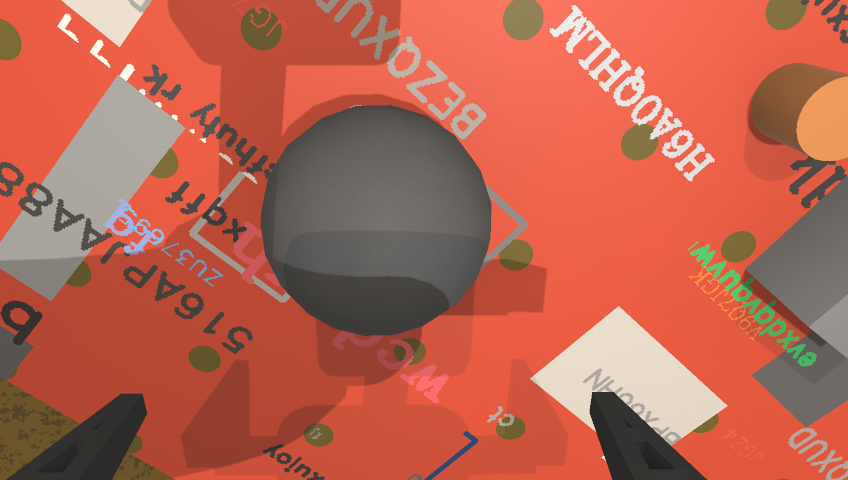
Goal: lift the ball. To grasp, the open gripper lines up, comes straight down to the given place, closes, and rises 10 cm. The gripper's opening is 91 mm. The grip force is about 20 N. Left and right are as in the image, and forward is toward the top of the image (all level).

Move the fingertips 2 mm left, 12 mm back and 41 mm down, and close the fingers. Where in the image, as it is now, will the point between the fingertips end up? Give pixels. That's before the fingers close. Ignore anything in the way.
[372, 337]

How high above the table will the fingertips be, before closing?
43 mm

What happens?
A finger catches its edge, and pushes it aside.
